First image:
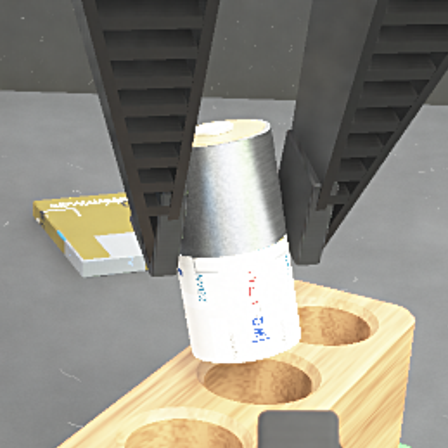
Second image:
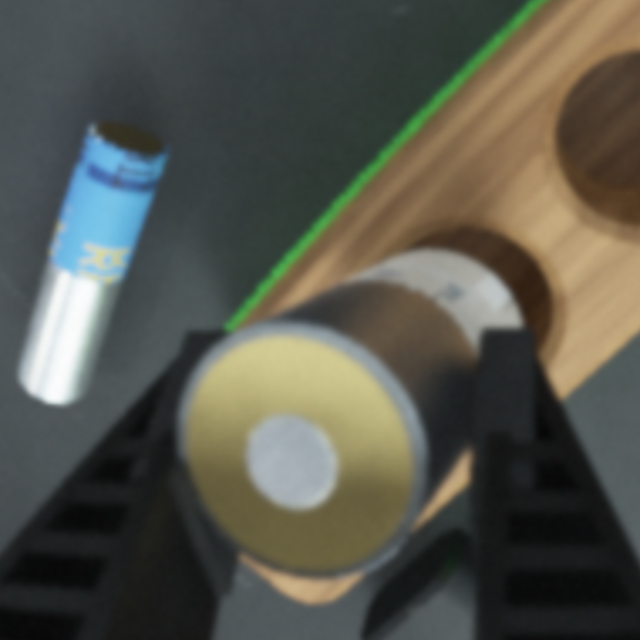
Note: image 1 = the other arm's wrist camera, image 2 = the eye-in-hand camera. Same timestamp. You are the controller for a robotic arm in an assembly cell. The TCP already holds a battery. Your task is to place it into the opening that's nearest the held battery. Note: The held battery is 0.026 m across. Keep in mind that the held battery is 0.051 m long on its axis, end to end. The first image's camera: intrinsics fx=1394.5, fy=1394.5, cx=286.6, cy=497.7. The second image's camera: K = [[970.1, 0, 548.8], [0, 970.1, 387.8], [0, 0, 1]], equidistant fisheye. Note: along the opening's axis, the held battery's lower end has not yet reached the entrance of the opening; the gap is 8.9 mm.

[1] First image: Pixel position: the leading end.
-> (246, 343)
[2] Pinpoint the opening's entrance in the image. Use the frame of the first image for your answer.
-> (258, 374)
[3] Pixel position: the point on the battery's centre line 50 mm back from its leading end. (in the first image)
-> (213, 132)
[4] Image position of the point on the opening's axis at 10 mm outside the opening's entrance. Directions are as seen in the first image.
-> (261, 337)
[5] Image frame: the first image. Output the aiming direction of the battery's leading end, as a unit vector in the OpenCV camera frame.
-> [0.14, 0.89, 0.44]
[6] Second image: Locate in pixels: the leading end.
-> (434, 340)
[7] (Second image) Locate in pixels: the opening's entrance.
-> (466, 314)
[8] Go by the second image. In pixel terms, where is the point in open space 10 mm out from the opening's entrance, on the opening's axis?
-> (460, 340)
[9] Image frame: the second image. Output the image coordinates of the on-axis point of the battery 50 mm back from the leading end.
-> (294, 458)
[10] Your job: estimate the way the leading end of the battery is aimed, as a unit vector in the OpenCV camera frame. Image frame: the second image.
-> [0.15, -0.27, 0.95]
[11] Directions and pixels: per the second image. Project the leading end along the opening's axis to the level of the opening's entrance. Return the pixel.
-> (440, 317)
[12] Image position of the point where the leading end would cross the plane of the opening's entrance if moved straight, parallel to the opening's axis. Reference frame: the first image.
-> (244, 377)
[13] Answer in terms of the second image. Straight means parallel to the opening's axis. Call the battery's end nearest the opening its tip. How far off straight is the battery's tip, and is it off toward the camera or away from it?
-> 7°, away from the camera
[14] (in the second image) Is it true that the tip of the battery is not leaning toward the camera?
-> Yes
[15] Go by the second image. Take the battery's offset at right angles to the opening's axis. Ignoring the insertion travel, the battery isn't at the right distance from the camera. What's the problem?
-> It's too far from the camera.
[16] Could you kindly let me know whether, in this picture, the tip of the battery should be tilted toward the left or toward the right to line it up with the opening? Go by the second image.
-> The tip should be tilted toward the left.
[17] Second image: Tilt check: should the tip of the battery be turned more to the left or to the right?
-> left
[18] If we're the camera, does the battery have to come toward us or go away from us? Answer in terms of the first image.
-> away from us
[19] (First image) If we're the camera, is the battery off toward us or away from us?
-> toward us
